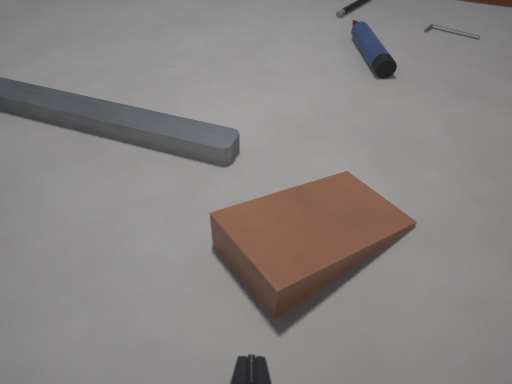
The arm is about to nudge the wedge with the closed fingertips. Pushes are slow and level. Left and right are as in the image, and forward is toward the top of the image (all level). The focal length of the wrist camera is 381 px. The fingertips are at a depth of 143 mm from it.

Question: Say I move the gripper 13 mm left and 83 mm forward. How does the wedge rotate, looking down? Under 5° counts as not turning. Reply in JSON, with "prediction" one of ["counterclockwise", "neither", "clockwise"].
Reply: {"prediction": "clockwise"}

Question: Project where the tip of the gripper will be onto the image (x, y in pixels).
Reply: [227, 208]

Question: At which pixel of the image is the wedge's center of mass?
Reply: [300, 235]

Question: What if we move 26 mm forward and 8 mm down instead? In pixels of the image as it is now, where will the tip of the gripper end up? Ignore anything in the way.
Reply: [251, 314]

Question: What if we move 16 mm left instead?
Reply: [208, 367]
